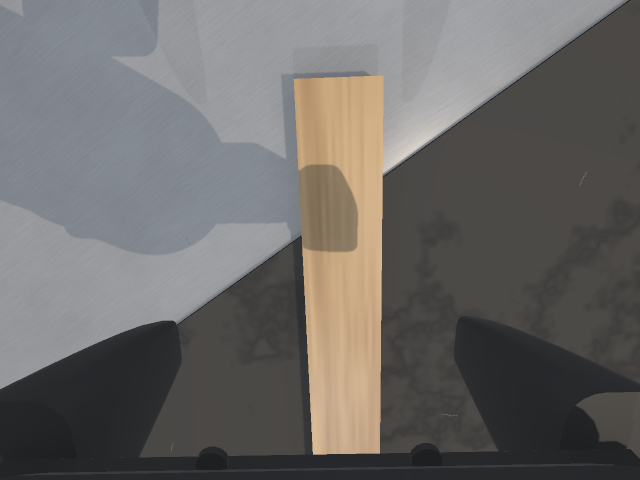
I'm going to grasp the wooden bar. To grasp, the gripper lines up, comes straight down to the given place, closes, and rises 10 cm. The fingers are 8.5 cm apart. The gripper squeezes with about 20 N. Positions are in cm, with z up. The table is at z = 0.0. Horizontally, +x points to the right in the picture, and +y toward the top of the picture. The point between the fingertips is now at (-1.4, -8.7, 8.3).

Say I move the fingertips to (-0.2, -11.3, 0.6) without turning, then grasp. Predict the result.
It's held firmly, and lifts cleanly.

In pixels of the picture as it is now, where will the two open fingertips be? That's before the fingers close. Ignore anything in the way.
(258, 307) and (419, 305)

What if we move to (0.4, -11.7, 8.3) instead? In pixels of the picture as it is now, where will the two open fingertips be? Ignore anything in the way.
(243, 422) and (499, 417)

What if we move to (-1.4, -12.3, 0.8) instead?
(236, 327) and (397, 325)

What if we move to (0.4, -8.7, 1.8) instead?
(265, 269) and (442, 266)

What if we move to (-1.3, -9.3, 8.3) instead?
(184, 359) and (455, 355)

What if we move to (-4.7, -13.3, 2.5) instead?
(162, 362) and (335, 359)

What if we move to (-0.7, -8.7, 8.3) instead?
(201, 342) and (476, 338)

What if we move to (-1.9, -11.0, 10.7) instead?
(135, 470) and (459, 464)
